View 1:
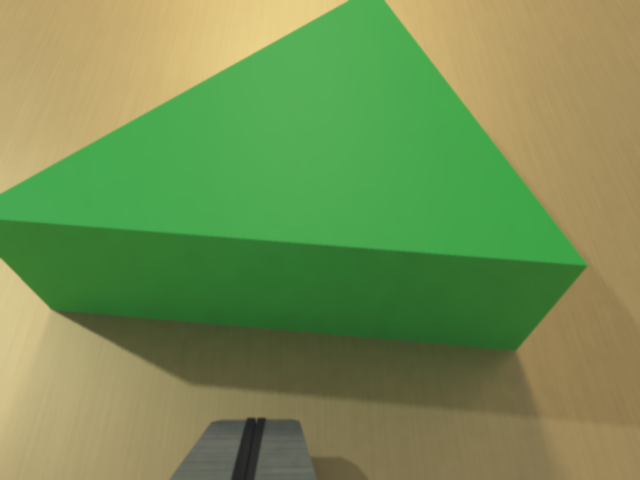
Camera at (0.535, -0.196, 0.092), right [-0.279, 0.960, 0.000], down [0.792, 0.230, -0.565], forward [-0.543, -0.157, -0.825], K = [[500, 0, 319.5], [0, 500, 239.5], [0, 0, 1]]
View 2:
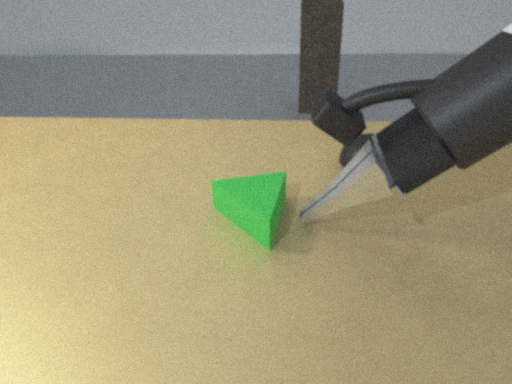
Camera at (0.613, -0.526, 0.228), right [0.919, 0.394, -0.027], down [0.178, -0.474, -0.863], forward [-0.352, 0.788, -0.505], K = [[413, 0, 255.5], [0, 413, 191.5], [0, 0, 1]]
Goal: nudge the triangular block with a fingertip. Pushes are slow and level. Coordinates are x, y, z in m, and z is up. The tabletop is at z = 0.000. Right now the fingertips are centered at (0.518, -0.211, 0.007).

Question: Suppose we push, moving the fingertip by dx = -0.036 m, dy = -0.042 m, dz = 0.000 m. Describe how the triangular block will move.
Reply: It slides, and turns clockwise by about 30° (seen from above).

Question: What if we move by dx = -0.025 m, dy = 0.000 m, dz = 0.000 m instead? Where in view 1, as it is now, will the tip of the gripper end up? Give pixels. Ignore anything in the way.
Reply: (302, 299)
